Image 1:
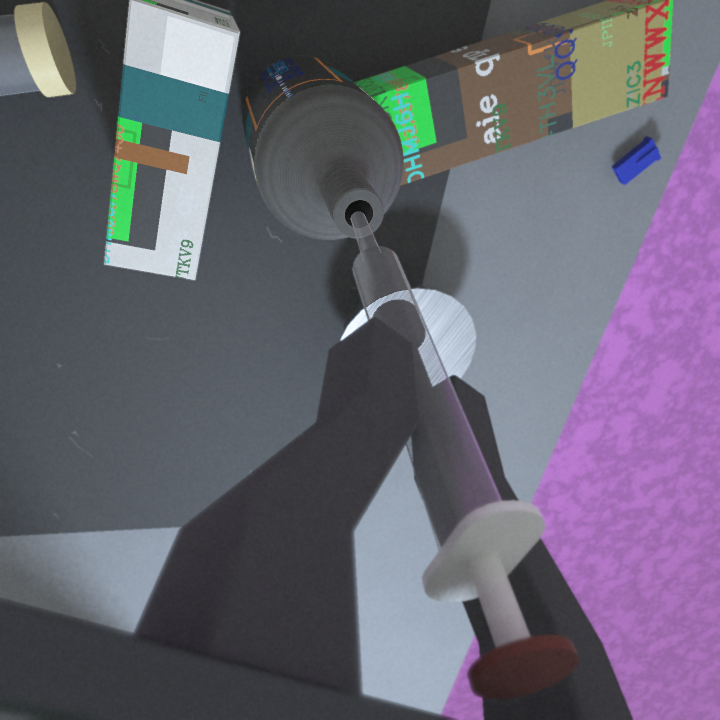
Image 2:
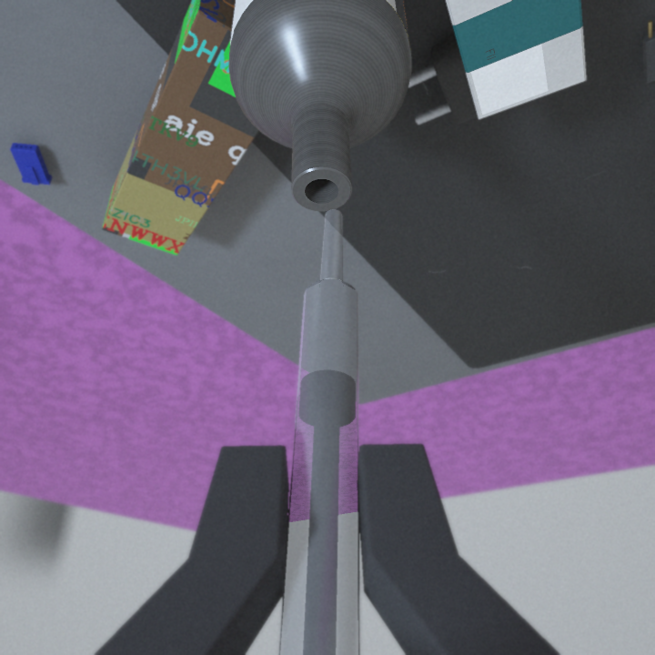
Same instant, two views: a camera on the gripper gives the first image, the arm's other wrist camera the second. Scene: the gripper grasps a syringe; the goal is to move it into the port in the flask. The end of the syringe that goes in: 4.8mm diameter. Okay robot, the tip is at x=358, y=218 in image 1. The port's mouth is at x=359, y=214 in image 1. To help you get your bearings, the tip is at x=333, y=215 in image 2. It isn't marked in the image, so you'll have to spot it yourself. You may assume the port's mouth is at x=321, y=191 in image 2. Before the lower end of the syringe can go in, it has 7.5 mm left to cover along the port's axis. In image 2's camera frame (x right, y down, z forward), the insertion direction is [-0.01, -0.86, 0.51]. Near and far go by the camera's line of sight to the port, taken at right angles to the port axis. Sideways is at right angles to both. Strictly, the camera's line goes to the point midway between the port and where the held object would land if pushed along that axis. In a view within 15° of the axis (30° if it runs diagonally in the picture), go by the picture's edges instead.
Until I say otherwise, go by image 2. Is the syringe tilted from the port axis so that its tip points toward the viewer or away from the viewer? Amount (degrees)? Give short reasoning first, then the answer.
Tip at x=333, y=215
50 mm back along its center line: x=327, y=415
If it were straight, that would be at x=339, y=428
The difference has a component of 11.5 px toward the viewer
At about 2.09 px/mm, that's 11.5 / 2.09 = 5.5 mm
Its back end leans asin(5.5 / 50) = 6° that way, so its tip points away from the viewer
So: 6 degrees away

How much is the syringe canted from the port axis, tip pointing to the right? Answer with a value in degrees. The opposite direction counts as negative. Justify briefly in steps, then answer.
Tip at x=333, y=215
50 mm back along its center line: x=327, y=415
If it were straight, that would be at x=339, y=428
The difference has a component of 11.9 px to the left
At about 5.76 px/mm, that's 11.9 / 5.76 = 2.1 mm
Its back end leans asin(2.1 / 50) = 2° that way, so its tip points to the right
So: 2

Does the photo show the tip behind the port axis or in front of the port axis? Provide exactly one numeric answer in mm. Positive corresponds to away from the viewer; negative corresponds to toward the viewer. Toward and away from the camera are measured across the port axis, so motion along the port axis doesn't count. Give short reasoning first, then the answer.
Image 2: tip at x=333, y=215, port at x=321, y=191
Image 1: tip at x=358, y=218, port at x=359, y=214
Let g be the gap along the axis, d the offset away from image 2's camera, and s the offset to the right in image 2
s ≈ 2.6 mm
In image 2 it looks 5.3 mm out along the axis: 0.71 g + 0.7 d - 0.01 s = 5.3
In image 1 it looks -0.8 mm across the axis (right is positive): 0.95 d - 0.32 s = -0.8
Solving: g = 7.5 mm, d = 0.0 mm
So: 0.0
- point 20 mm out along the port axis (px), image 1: x=376, y=243
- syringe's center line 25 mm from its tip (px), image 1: x=376, y=269
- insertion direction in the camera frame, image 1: [-0.22, -0.55, 0.81]
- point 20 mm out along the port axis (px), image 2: x=322, y=260
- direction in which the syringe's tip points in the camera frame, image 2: [0.03, -0.80, 0.60]
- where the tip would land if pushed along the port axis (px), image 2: x=333, y=191
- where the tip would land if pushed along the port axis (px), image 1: x=352, y=208
